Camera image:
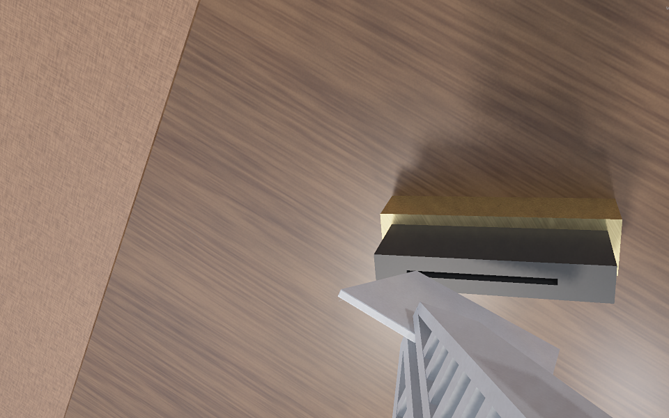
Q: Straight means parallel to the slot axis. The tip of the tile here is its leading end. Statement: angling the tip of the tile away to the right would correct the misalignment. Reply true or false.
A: false
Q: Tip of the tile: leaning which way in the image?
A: Right
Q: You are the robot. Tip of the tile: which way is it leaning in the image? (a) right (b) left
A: a
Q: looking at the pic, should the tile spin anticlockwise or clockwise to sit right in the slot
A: anticlockwise
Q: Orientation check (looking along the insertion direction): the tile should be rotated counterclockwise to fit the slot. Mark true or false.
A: True
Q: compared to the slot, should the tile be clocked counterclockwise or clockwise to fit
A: counterclockwise
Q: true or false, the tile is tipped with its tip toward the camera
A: false
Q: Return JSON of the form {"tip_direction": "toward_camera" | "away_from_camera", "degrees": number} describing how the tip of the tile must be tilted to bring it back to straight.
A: {"tip_direction": "toward_camera", "degrees": 22}
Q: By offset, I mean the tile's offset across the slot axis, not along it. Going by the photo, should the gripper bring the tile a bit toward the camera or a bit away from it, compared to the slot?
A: A bit toward the camera, 3 mm.
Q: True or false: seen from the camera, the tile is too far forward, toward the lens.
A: False
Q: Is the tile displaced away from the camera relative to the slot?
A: Yes
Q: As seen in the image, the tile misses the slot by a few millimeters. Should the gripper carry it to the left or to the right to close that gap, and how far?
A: To the left, 3 mm
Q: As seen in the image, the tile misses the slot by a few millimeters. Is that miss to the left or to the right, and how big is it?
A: To the right, 3 mm
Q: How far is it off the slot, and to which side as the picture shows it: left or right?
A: 3 mm to the right
